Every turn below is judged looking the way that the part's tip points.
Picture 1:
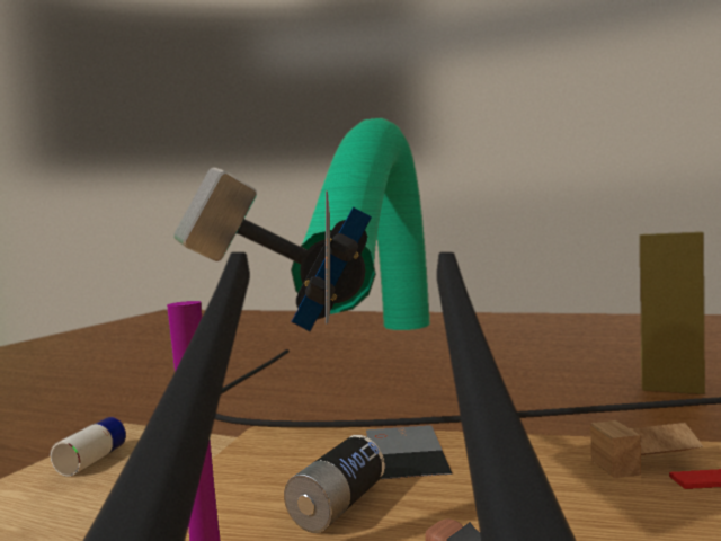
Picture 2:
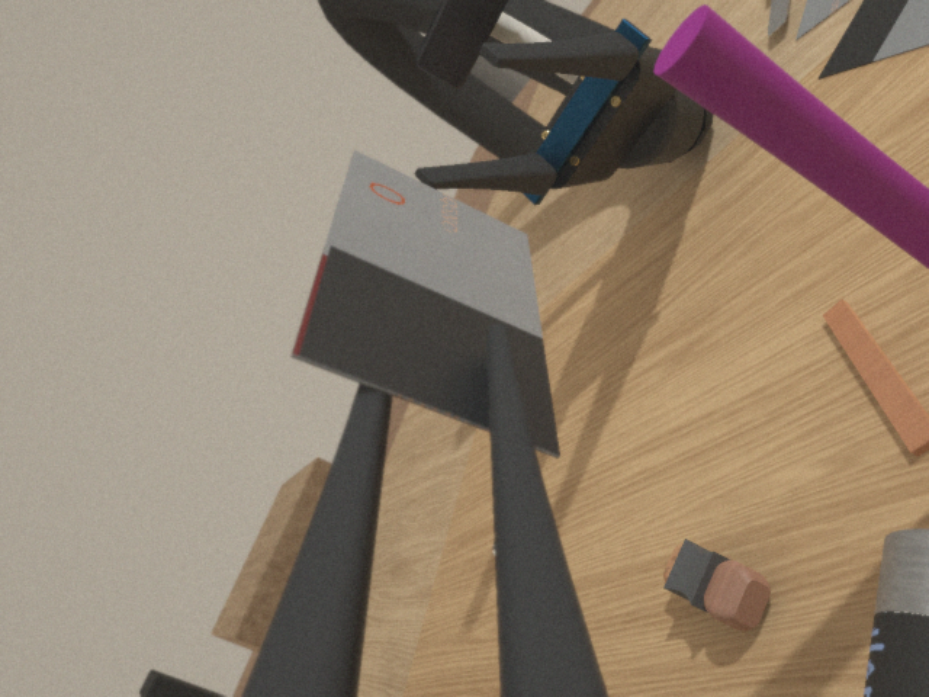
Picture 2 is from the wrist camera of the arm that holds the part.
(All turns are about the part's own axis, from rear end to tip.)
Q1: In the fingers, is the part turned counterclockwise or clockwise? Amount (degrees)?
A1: 28 degrees clockwise

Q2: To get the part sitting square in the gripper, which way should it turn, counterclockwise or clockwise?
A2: Counterclockwise

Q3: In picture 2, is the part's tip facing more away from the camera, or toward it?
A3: Away
